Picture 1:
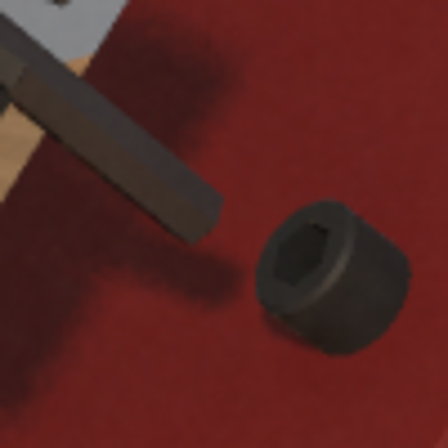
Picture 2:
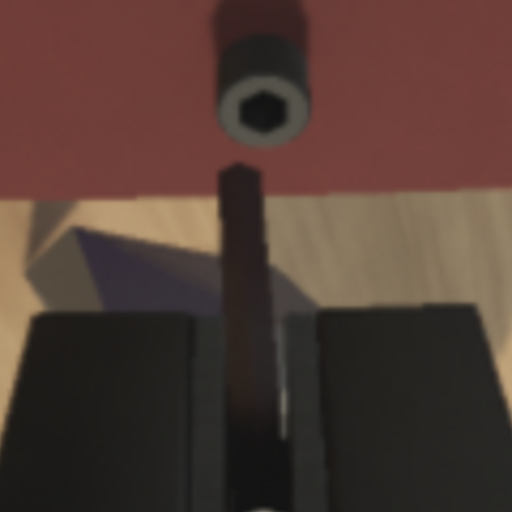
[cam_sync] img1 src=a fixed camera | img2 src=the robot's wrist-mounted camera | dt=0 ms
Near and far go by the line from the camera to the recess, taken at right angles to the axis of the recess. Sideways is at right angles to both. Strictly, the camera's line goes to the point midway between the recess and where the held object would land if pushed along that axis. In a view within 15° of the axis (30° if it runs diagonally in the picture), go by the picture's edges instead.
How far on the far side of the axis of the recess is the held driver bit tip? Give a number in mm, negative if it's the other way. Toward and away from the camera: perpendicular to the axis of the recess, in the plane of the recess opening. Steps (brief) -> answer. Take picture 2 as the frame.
Picture 2: tip at (239, 179), recess at (263, 112)
Picture 1: tip at (201, 219), recess at (300, 253)
Let g be the gap along the axis, d the offset away from picture 2's camera, and s the offset to the right in picture 2
s ≈ -2.1 mm
In picture 2 it looks 5.2 mm out along the axis: 0.59 g + 0.81 d + 0.01 s = 5.2
In picture 1 it looks 5.9 mm out along the axis: 0.81 g - 0.59 d + 0.1 s = 5.9
Solving: g = 8.0 mm, d = 0.6 mm
Answer: 0.6
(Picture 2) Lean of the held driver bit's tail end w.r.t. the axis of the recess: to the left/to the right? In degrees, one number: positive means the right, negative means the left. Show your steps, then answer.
Tip at (239, 179)
30 mm back along its center line: (259, 477)
If it were straight, that would be at (243, 480)
The difference has a component of 15.6 px to the right
At about 16.23 px/mm, that's 15.6 / 16.23 = 1.0 mm
Its tail end leans asin(1.0 / 30) = 2° that way, so its tip points to the left
Answer: 2
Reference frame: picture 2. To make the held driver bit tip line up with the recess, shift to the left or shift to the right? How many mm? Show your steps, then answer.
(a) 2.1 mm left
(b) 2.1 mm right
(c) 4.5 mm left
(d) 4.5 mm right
Tip at (239, 179), recess at (263, 112)
Gap along the axis ≈ 8.0 mm
Pushed straight in, it lands at (238, 118)
Its miss has a component of 25.6 px to the left
Scale that way ≈ 12.08 px/mm
Offset = 25.6 / 12.08 = 2.1 mm
Answer: b
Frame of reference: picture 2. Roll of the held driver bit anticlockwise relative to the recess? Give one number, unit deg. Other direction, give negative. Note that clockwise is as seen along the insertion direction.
0
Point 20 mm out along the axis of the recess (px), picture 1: (81, 84)
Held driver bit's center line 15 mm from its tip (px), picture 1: (36, 83)
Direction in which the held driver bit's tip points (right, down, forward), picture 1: [0.64, 0.45, 0.62]
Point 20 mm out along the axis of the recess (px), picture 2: (270, 277)
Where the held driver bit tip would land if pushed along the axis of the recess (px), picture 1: (287, 285)
